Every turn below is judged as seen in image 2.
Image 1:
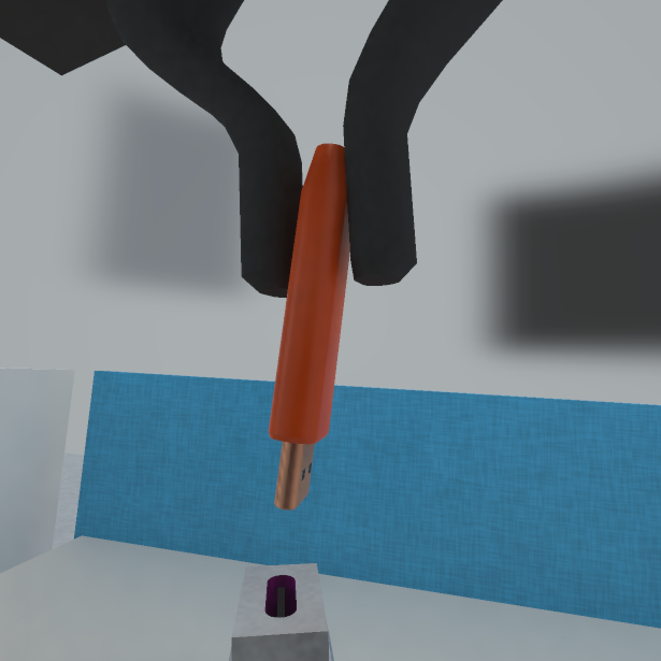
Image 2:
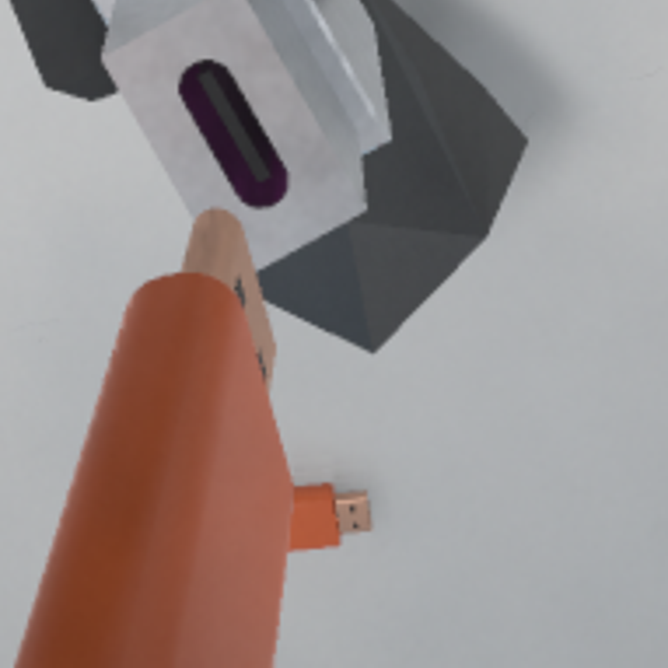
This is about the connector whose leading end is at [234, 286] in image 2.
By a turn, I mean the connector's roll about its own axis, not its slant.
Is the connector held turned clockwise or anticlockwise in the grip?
Anticlockwise
